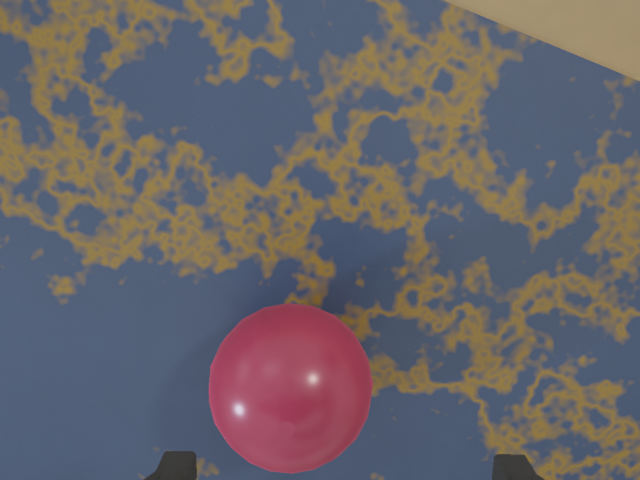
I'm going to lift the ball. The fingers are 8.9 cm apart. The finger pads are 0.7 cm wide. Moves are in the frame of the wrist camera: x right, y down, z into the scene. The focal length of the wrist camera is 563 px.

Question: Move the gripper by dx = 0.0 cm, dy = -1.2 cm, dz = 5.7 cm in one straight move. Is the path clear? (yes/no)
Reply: no

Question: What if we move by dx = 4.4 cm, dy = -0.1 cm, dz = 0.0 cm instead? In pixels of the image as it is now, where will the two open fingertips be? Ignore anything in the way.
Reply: [342, 461] and [637, 464]

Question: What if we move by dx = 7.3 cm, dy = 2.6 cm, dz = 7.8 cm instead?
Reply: [401, 452] and [603, 454]

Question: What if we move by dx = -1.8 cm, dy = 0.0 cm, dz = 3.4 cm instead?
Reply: [167, 427] and [414, 430]

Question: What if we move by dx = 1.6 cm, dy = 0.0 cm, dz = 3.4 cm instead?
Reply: [262, 427] and [507, 429]

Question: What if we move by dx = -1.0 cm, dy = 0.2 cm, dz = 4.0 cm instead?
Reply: [193, 428] and [432, 430]

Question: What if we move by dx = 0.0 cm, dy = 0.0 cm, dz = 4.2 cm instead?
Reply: [221, 420] and [458, 422]
